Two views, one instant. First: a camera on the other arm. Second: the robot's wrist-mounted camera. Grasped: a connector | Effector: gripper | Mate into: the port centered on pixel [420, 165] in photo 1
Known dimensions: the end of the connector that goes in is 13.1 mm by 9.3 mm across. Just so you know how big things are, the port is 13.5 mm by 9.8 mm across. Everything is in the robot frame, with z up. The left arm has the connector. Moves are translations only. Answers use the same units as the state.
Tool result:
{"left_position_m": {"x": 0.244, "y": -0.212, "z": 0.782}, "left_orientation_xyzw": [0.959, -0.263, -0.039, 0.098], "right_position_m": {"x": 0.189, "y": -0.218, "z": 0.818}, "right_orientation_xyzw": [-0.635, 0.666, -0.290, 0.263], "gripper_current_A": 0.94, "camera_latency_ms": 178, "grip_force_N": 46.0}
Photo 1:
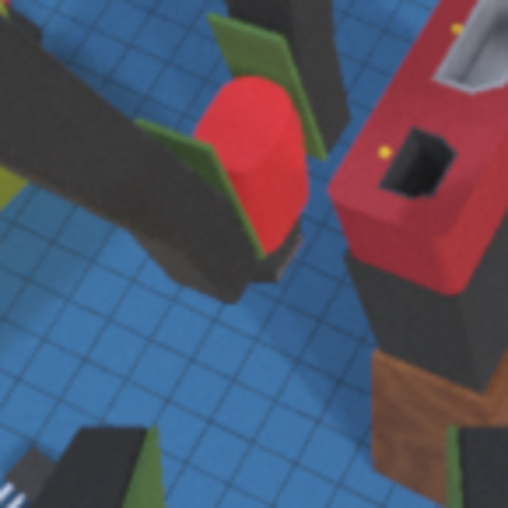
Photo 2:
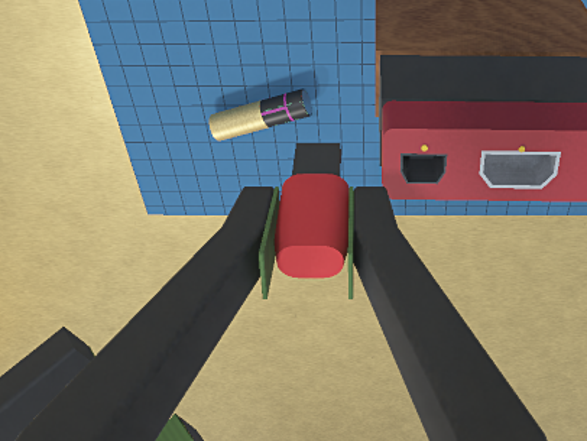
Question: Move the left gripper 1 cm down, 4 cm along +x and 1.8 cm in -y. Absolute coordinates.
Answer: {"x": 0.284, "y": -0.230, "z": 0.772}
